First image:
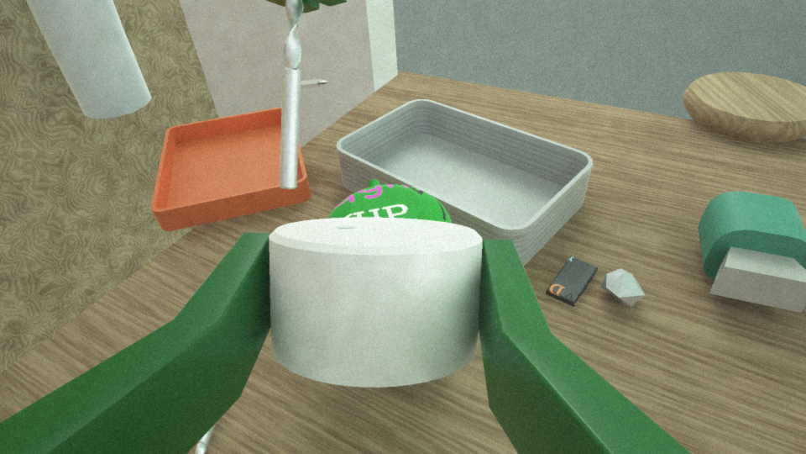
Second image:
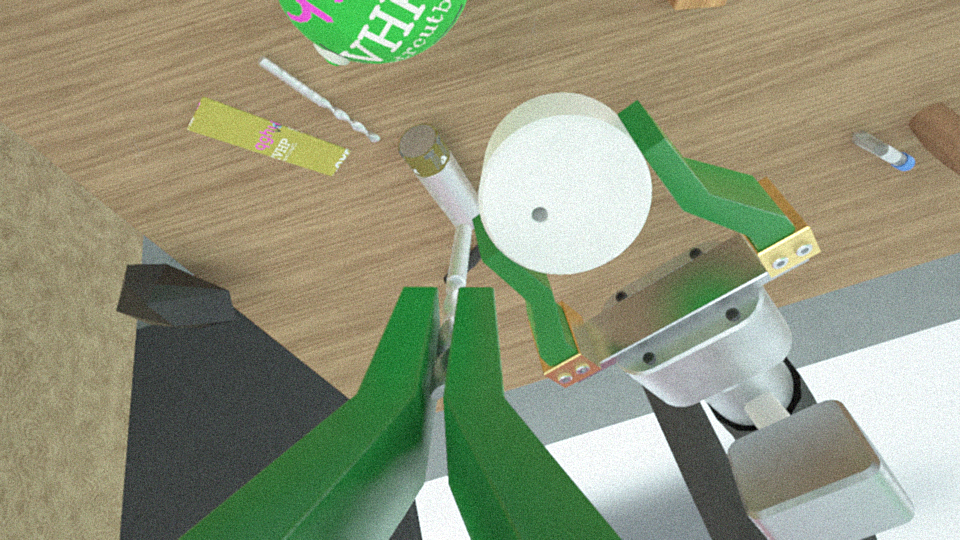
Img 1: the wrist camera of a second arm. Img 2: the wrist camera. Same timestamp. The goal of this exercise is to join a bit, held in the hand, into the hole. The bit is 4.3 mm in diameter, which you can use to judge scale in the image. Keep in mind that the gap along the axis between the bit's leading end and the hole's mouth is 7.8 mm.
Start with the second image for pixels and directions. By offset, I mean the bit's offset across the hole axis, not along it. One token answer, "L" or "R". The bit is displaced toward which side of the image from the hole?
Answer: L

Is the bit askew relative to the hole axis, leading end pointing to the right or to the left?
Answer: Left

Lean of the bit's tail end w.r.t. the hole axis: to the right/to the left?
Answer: Right

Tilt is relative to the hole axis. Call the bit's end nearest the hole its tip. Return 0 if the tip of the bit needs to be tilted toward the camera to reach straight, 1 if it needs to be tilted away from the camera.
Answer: 0

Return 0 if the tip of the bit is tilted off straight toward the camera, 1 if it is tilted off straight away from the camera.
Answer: 1

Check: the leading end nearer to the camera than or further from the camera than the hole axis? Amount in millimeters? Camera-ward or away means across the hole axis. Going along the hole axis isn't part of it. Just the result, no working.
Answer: 2 mm further
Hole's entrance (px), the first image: (345, 227)
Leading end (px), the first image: (287, 188)
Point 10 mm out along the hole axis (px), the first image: (345, 183)
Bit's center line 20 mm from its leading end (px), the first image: (290, 107)
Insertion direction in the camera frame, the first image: [-0.02, 0.99, 0.14]
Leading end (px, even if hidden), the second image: (463, 230)
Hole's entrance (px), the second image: (539, 215)
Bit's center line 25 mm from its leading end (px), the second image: (457, 275)
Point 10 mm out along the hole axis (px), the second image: (540, 231)
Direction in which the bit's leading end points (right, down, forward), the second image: [0.03, -0.48, 0.88]
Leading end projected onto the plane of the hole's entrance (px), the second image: (466, 217)
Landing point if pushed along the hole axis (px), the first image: (288, 219)
